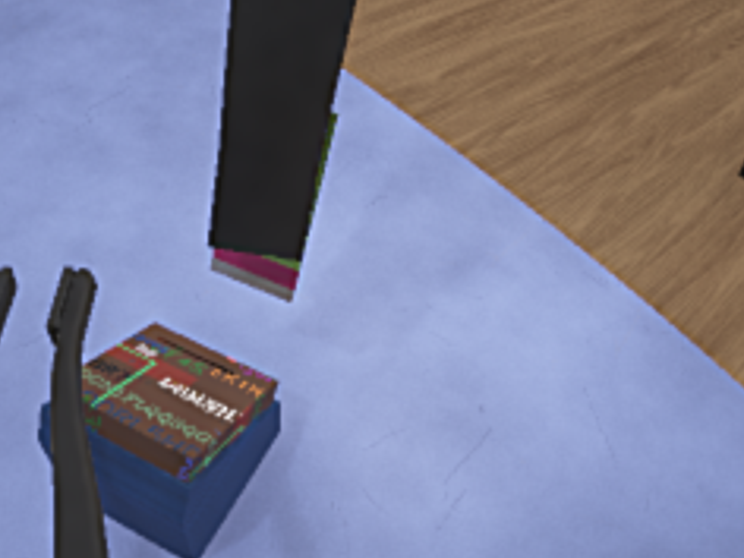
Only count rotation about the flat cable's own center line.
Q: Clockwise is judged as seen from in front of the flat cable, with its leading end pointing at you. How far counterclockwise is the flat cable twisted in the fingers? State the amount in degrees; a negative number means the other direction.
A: 20

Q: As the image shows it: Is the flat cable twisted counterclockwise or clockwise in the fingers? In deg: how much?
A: 20 degrees clockwise

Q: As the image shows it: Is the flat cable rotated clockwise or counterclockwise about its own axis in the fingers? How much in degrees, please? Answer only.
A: 20 degrees clockwise

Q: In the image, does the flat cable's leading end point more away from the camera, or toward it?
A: Away
